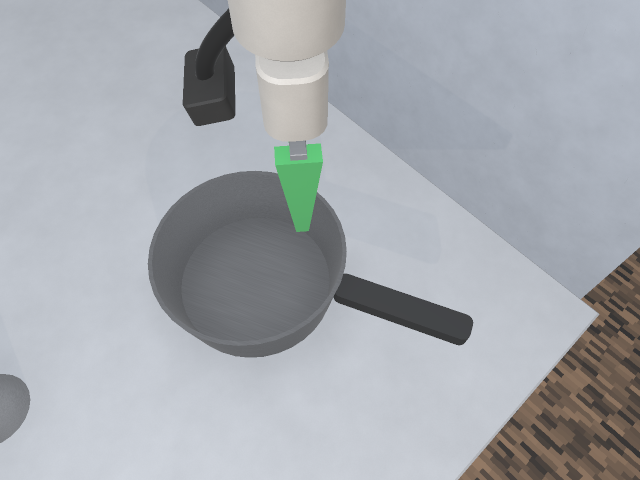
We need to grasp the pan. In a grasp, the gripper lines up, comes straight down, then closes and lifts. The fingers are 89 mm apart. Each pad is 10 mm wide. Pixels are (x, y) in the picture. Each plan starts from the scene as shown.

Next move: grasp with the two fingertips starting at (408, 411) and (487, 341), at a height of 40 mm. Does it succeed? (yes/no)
no

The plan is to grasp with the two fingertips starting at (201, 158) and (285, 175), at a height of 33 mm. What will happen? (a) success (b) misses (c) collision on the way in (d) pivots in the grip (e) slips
b
